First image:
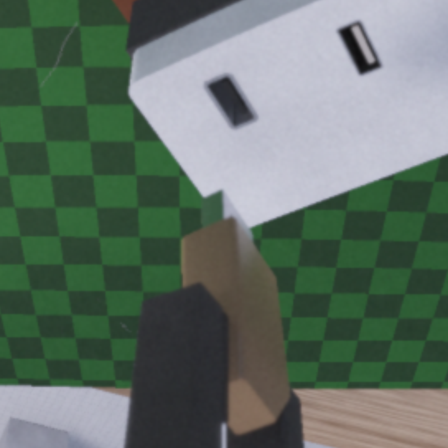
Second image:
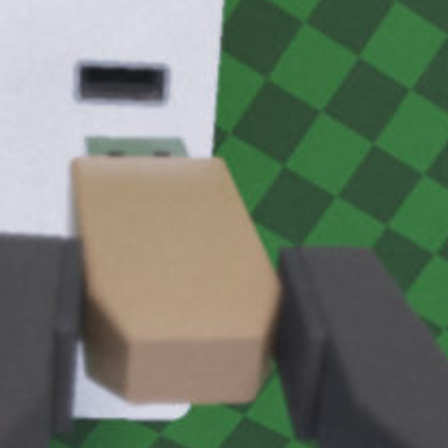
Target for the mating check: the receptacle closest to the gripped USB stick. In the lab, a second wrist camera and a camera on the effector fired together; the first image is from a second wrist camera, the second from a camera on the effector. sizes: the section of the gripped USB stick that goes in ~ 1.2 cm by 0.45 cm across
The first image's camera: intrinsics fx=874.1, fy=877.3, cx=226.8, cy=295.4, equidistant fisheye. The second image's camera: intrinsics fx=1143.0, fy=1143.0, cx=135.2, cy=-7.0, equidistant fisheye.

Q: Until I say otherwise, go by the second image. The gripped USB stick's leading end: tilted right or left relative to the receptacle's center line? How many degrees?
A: 4 degrees left
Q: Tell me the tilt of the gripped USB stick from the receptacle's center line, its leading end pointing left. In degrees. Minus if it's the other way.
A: 4
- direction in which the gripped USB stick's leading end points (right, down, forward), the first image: [-0.04, -0.68, 0.73]
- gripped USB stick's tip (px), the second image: (131, 153)
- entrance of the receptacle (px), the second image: (121, 83)
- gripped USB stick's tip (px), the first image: (227, 215)
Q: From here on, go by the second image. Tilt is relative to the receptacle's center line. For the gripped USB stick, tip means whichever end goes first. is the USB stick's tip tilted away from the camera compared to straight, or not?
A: no
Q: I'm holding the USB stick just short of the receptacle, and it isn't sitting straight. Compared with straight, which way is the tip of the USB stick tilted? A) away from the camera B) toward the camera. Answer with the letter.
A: B
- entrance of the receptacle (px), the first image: (231, 101)
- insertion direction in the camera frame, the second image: [-0.04, -0.20, 0.98]
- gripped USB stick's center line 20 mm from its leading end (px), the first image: (232, 289)
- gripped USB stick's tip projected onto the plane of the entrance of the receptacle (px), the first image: (225, 104)
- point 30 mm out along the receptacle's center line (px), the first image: (233, 196)
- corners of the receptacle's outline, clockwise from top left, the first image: (206, 84), (228, 75), (255, 118), (234, 127)
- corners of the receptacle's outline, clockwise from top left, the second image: (79, 65), (165, 68), (163, 101), (78, 98)
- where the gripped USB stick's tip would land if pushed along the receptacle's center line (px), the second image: (122, 74)
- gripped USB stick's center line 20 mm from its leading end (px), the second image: (154, 231)
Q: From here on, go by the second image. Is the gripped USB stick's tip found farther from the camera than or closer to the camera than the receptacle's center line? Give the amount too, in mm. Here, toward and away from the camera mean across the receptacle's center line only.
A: 1.5 mm closer
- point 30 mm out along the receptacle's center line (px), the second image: (129, 152)
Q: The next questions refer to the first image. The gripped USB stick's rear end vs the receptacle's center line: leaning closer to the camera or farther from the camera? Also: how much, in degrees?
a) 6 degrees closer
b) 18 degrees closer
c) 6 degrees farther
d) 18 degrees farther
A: a
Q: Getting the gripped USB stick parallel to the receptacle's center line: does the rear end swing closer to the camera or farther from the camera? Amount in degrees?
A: 6 degrees farther
